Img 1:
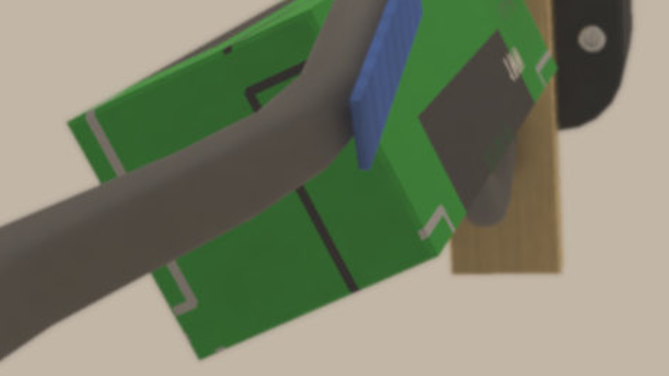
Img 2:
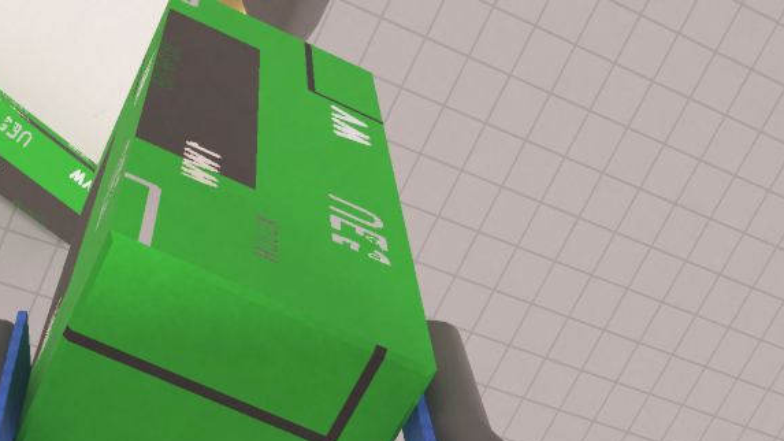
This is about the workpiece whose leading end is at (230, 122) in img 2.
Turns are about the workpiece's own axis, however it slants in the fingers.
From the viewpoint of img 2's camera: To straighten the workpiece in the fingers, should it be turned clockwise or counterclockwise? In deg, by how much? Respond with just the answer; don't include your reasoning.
24° counterclockwise
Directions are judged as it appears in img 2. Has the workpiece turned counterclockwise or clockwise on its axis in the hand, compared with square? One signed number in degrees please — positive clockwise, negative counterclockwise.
24
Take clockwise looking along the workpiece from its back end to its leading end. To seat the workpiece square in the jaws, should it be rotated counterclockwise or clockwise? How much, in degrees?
24° counterclockwise
